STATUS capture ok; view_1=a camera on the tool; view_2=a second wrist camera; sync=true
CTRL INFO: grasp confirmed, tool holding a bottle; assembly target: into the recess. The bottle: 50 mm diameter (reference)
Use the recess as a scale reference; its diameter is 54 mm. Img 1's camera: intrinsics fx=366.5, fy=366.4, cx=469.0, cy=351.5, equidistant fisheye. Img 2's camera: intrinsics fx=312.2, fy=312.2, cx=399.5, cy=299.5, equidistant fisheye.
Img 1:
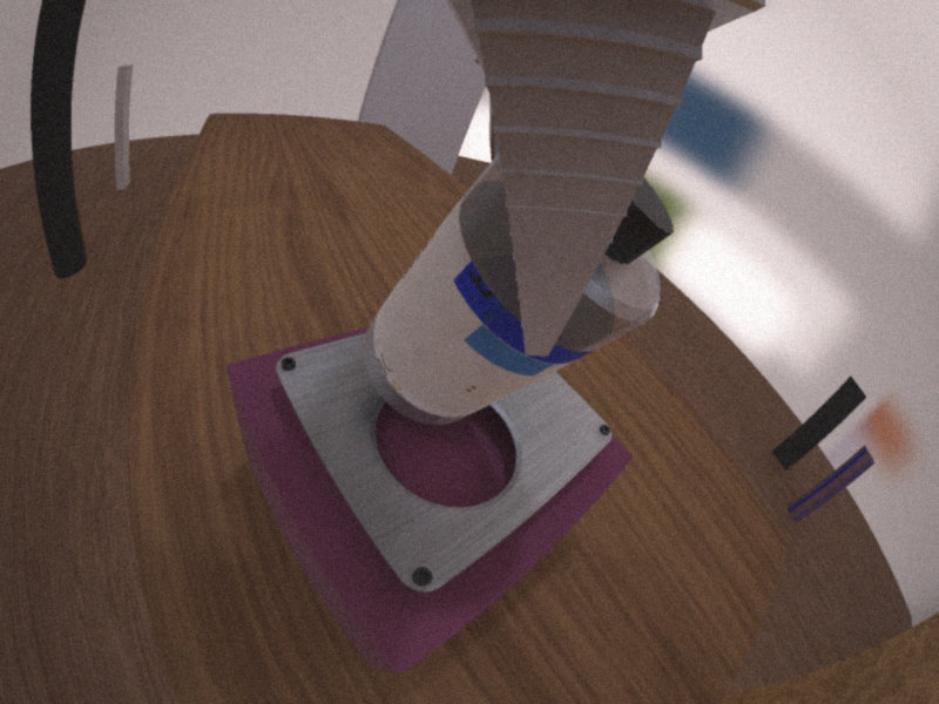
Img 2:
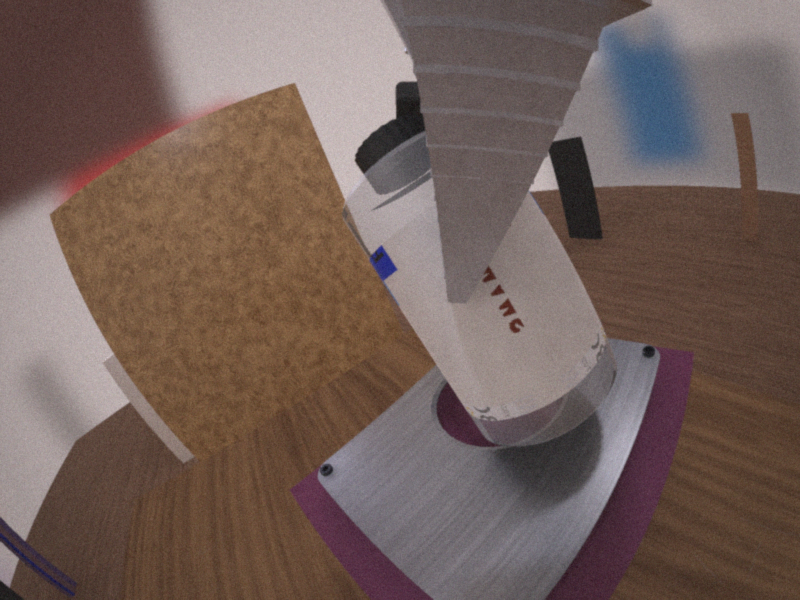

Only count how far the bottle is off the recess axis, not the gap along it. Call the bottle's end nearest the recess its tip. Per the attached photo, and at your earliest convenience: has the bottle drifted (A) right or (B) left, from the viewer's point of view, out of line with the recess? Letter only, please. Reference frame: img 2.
A
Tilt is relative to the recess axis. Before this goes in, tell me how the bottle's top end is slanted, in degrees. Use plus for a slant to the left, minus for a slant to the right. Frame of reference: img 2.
+16°
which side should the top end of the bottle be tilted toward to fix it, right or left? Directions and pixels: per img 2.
right
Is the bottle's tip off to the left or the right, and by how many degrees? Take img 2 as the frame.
The right, 16°
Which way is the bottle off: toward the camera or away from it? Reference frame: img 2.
Toward the camera, 20.2 mm.
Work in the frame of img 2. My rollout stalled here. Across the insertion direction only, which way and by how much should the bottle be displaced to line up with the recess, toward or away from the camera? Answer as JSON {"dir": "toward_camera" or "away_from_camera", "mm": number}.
{"dir": "away_from_camera", "mm": 20.2}
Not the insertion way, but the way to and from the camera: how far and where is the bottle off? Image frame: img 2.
20.2 mm too close to the camera
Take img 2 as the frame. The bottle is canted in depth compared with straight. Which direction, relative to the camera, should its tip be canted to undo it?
Away from the camera
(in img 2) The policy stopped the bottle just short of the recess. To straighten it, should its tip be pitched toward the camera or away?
Its tip should be pitched away from the camera.
